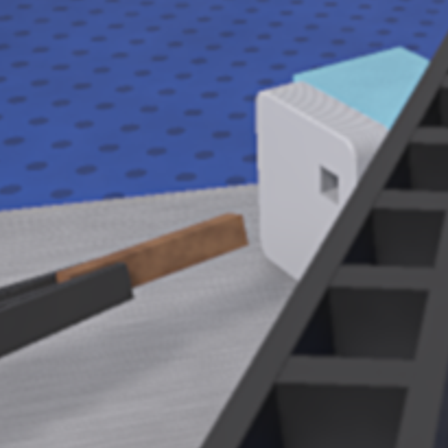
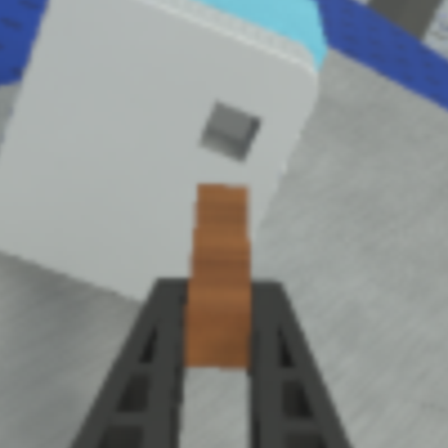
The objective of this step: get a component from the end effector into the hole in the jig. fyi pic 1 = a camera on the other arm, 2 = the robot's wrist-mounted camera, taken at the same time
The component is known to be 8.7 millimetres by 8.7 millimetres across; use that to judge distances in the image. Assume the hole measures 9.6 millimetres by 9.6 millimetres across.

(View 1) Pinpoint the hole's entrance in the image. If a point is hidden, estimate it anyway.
[329, 185]
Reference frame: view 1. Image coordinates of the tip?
[238, 228]
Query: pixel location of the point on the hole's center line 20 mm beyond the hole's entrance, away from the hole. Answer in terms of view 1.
[267, 206]
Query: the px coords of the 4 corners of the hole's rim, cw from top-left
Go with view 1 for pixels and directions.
[319, 164], [338, 176], [338, 206], [319, 193]
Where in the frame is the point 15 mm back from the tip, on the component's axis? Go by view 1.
[186, 247]
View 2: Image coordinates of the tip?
[222, 208]
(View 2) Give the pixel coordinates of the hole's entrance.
[229, 132]
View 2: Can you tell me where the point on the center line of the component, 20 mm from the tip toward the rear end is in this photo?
[220, 258]
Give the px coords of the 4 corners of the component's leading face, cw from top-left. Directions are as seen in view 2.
[197, 183], [249, 185], [246, 232], [196, 230]
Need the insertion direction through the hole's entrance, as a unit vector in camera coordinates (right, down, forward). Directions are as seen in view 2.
[0.01, -0.47, 0.88]
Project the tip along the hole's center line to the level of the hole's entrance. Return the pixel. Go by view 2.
[224, 148]
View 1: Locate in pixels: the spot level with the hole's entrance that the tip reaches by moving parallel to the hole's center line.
[329, 195]
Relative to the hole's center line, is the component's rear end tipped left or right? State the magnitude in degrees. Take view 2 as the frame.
0°
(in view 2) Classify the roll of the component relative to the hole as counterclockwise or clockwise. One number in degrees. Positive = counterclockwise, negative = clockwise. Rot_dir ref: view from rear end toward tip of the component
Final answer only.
20
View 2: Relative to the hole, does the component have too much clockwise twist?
No.
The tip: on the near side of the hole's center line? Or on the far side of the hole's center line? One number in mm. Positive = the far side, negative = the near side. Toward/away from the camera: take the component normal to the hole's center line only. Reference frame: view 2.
3.2
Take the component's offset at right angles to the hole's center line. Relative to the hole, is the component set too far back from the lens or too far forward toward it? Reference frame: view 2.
Too far back from the lens, 3.2 mm.
